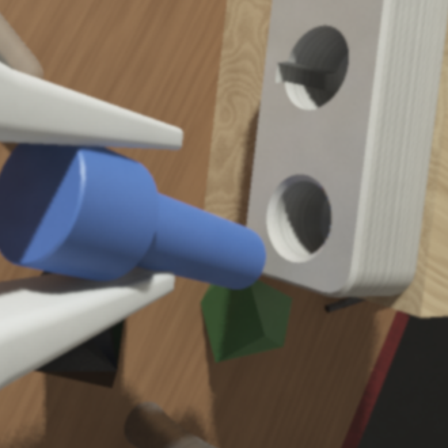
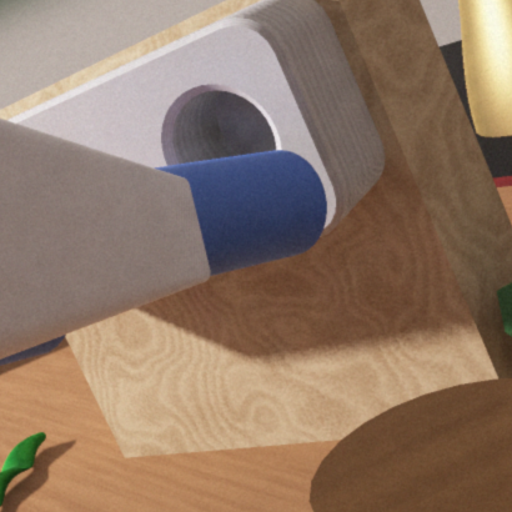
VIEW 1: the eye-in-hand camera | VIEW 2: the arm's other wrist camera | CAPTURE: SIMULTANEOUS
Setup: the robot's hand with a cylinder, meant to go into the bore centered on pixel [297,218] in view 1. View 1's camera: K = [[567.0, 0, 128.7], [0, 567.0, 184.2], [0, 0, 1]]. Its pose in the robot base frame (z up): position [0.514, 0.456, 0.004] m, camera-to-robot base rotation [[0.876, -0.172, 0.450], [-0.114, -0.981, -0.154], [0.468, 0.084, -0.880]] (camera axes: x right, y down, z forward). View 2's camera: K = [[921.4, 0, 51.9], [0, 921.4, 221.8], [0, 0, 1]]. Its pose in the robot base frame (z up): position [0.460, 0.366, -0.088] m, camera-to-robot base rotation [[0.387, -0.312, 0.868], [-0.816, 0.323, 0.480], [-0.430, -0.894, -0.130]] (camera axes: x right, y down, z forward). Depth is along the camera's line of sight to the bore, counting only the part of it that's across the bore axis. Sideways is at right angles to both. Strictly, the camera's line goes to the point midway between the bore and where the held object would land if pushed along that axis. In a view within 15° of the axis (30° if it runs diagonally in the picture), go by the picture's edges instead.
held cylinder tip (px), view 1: (237, 257)
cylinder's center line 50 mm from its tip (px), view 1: (119, 221)
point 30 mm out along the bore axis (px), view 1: (208, 212)
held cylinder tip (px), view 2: (283, 203)
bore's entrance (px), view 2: (219, 148)
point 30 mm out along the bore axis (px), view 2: (135, 209)
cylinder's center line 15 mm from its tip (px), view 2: (219, 215)
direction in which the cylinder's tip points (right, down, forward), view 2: [0.81, -0.14, 0.57]
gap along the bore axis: 10 mm
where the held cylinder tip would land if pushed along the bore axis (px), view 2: (306, 181)
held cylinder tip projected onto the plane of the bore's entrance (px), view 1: (265, 258)
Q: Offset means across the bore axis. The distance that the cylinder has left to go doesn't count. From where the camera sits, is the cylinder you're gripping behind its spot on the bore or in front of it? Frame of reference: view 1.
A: Behind
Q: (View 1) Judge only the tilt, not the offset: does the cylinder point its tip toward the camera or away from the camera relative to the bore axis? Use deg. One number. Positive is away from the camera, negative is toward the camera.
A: 19
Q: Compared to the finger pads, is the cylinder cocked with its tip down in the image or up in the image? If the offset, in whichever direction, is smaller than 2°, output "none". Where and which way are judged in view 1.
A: down
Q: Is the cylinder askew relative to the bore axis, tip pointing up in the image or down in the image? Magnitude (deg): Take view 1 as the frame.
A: down, 10°
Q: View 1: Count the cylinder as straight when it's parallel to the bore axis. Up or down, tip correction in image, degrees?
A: Up 10°
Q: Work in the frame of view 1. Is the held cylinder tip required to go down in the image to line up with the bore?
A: no
